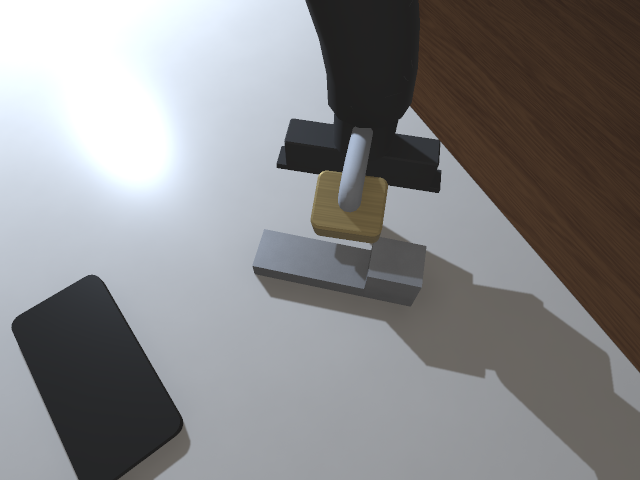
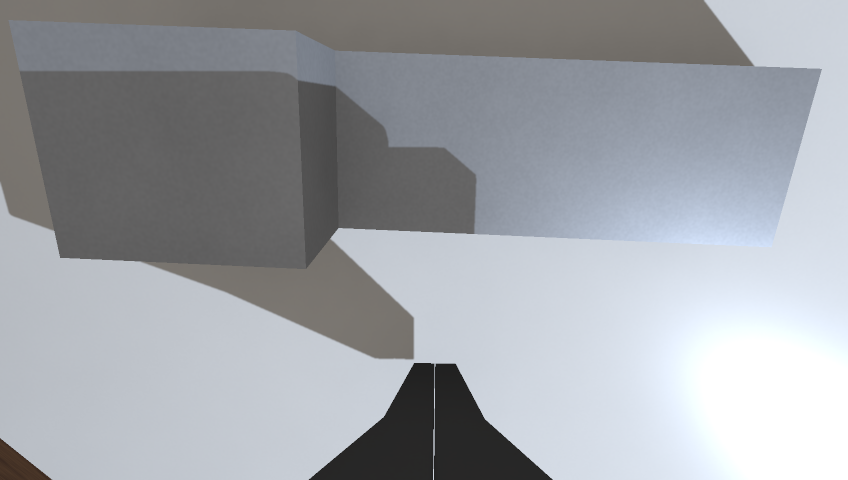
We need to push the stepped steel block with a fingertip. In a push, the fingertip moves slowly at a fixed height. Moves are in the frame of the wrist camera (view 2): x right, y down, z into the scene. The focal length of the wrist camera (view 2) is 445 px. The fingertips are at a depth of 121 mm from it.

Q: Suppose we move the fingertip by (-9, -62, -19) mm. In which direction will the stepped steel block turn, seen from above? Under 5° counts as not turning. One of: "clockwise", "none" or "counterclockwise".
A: none
